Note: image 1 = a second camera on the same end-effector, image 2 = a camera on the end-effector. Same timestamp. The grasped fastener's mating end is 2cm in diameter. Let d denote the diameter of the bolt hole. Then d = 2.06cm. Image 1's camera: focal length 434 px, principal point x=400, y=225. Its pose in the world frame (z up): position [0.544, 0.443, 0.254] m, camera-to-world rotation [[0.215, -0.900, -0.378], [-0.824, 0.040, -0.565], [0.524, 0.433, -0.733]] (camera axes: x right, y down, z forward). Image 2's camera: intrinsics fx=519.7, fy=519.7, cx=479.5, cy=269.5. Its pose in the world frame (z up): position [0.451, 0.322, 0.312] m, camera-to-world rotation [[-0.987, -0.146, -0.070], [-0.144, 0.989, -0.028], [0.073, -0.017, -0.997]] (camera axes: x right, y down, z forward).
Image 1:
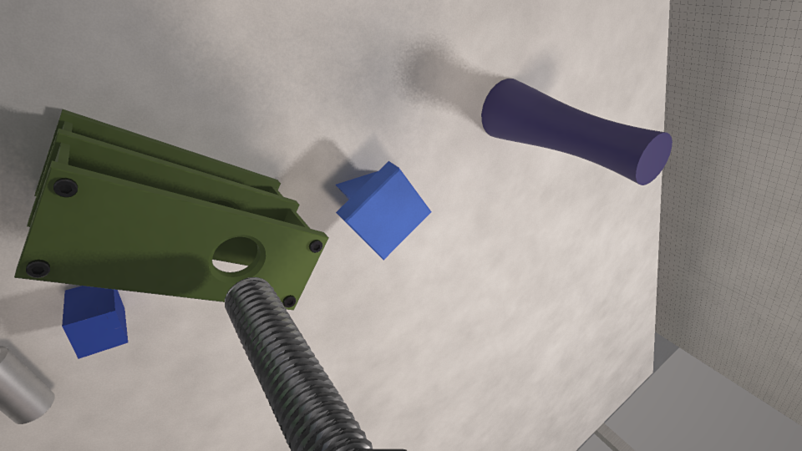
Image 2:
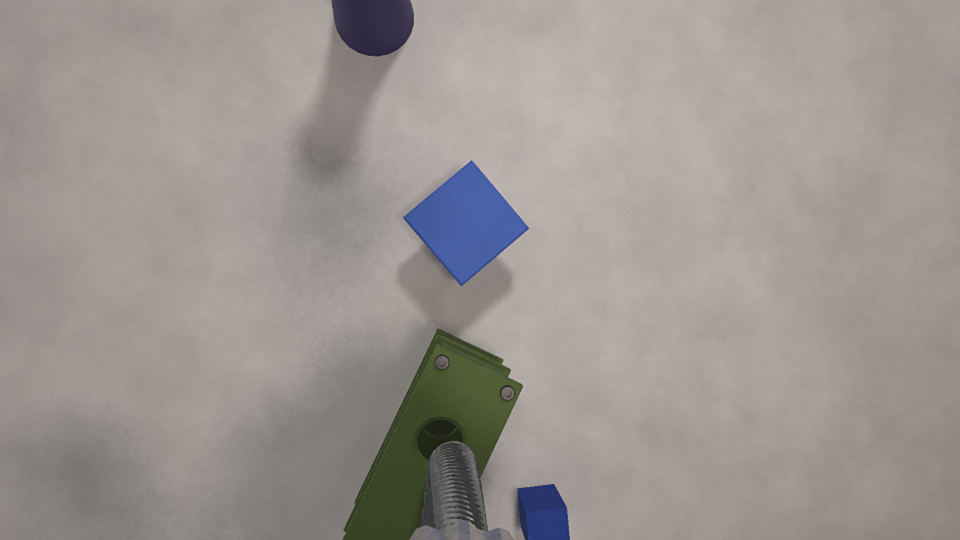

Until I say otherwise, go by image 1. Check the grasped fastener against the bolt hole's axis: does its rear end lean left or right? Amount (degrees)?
2 degrees right

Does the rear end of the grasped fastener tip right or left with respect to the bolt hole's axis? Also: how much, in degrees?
2 degrees right

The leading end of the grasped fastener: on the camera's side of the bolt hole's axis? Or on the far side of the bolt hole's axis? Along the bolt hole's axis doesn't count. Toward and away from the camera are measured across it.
far side

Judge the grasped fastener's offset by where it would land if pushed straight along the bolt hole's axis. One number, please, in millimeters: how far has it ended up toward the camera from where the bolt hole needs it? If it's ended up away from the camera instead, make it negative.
-5 mm

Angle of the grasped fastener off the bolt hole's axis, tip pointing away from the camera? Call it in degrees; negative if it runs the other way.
0

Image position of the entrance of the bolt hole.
x=238, y=259

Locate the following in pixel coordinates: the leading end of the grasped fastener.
x=248, y=296

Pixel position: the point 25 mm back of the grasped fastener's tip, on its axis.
x=268, y=332

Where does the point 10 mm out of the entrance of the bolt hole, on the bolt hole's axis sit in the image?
x=243, y=271

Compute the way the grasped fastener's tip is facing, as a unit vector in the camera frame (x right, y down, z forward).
[-0.55, -0.42, 0.73]

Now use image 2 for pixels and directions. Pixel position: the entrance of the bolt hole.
x=440, y=444

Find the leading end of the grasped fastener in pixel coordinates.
x=453, y=464

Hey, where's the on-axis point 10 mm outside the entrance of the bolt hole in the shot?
x=439, y=452

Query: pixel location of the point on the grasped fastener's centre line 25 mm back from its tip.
x=453, y=488

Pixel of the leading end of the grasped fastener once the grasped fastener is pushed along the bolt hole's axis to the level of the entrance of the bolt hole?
x=452, y=447

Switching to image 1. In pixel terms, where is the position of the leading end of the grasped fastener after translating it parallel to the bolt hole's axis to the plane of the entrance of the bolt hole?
x=235, y=270

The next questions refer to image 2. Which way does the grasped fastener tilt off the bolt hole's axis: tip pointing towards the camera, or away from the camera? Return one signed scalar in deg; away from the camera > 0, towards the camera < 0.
1

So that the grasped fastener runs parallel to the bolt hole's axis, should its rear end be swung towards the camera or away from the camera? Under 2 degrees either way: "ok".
ok
